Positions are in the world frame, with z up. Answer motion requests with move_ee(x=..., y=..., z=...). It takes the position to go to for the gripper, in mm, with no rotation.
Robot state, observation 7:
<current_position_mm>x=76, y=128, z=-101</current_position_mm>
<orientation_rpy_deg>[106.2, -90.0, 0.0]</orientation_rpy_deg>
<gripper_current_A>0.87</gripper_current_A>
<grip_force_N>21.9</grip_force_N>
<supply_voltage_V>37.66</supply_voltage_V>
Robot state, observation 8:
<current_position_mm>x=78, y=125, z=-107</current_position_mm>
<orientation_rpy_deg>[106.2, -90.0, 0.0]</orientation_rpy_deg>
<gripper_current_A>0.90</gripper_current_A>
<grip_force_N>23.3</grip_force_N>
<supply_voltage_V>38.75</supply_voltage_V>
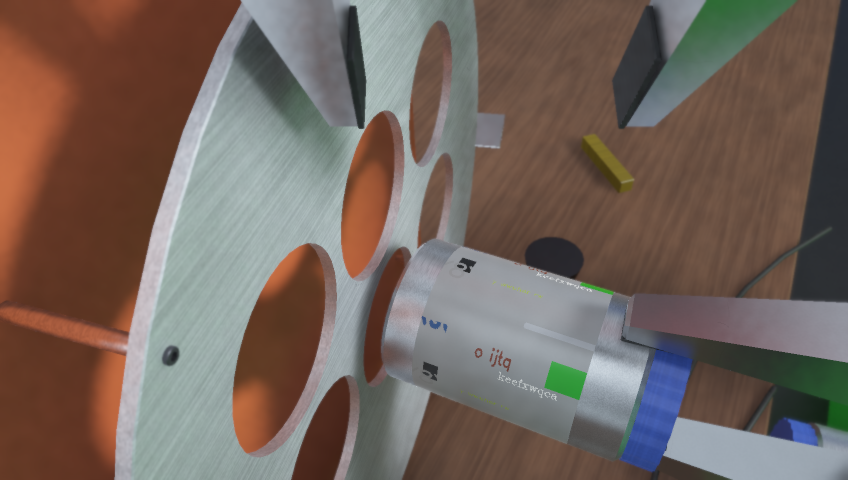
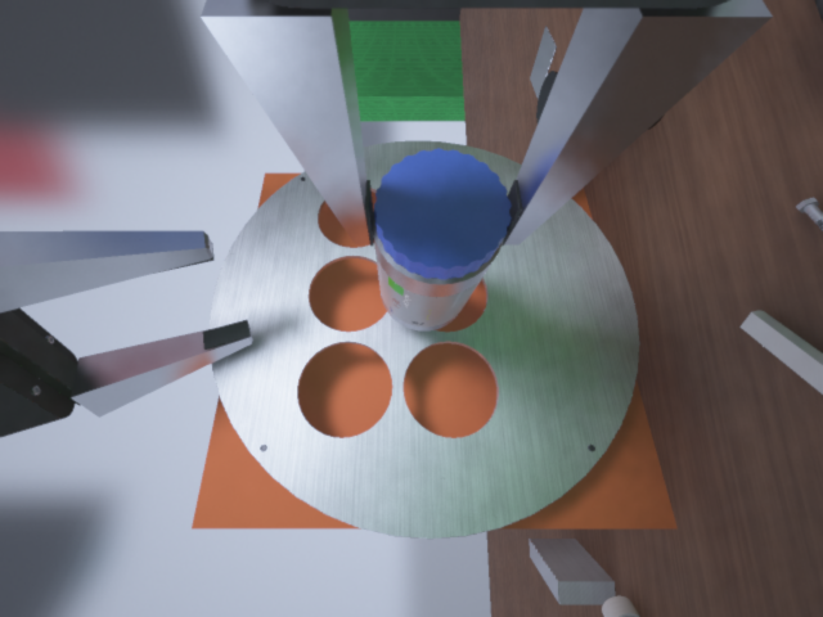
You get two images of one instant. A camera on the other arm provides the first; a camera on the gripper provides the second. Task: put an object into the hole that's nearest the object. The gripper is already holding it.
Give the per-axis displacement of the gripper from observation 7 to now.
x=2, y=-3, z=-6

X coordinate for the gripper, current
78

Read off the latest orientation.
[106.2, -90.0, 0.0]
